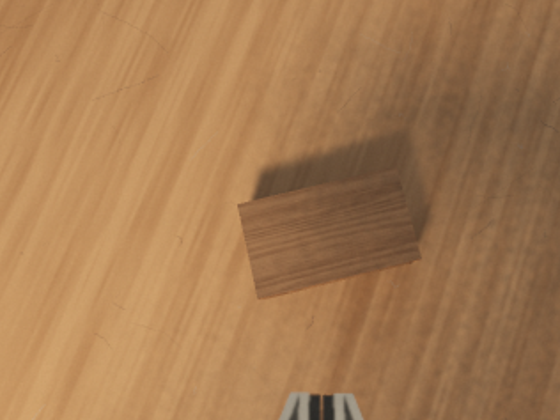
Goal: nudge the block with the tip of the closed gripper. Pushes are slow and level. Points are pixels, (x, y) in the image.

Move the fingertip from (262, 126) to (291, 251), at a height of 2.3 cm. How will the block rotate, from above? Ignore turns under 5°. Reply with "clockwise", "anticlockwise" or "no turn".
anticlockwise
